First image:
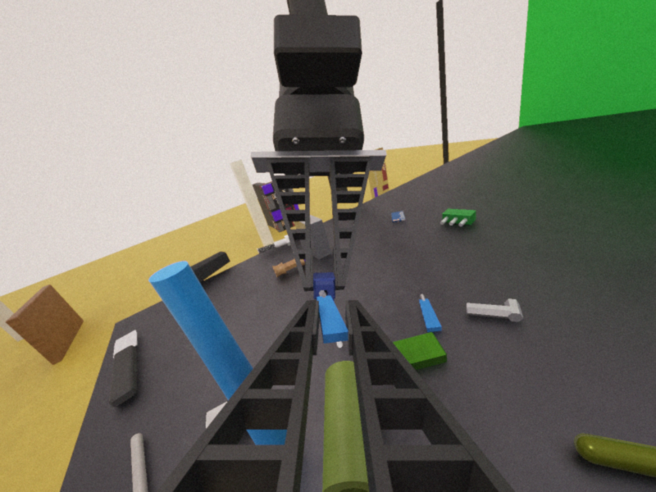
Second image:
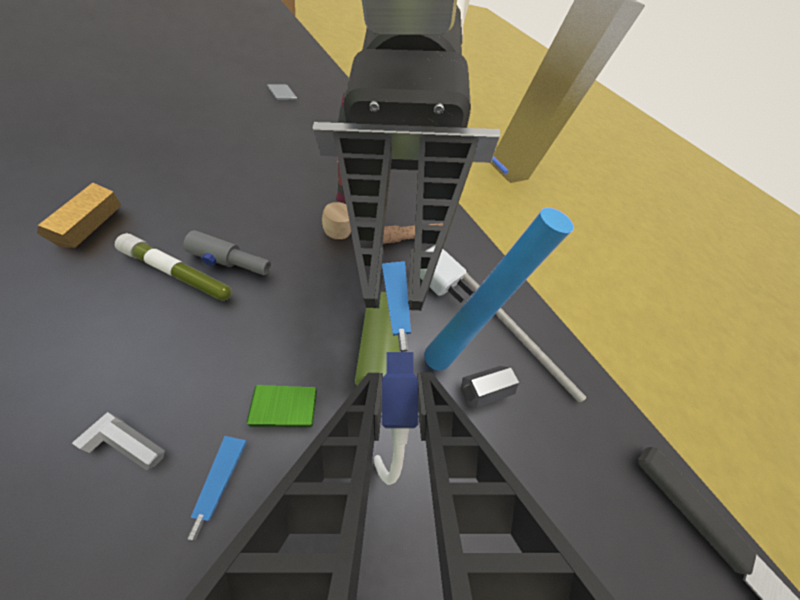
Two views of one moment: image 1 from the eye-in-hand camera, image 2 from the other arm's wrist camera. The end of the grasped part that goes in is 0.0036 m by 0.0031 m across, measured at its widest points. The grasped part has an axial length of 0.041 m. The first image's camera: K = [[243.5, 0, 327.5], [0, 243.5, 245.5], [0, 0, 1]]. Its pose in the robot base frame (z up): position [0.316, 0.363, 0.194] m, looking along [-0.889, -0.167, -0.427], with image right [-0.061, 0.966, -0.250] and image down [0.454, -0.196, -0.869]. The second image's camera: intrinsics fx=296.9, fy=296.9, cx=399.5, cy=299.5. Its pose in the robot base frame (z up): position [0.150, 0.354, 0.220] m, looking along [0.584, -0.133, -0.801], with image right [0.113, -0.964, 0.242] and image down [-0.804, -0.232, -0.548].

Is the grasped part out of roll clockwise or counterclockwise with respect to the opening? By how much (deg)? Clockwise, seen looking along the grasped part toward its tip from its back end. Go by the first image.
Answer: Unclear from this view: probably between 22° clockwise and 17° counterclockwise. I'd look again from closer, or from another side.
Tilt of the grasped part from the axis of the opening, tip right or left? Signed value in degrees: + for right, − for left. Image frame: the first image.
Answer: -6
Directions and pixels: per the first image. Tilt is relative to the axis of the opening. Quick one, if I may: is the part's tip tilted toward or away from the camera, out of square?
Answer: Toward
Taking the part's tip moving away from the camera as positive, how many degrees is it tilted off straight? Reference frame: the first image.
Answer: -11°
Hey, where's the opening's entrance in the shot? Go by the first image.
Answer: [324, 293]
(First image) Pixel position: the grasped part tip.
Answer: [322, 292]
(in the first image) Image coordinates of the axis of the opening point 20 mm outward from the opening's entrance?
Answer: [326, 305]
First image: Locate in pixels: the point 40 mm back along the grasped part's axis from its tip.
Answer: [335, 335]
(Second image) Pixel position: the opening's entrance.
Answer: [400, 353]
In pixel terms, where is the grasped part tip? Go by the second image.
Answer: [404, 350]
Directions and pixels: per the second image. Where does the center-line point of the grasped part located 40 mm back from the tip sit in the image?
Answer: [393, 267]
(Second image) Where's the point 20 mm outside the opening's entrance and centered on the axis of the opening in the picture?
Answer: [400, 305]
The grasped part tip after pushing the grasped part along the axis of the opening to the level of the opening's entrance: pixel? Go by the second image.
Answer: [404, 352]
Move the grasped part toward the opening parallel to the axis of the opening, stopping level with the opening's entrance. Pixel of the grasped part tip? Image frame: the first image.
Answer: [322, 292]
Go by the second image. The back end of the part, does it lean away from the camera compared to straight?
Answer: Yes
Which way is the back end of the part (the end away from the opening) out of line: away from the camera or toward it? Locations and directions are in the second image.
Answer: Away from the camera
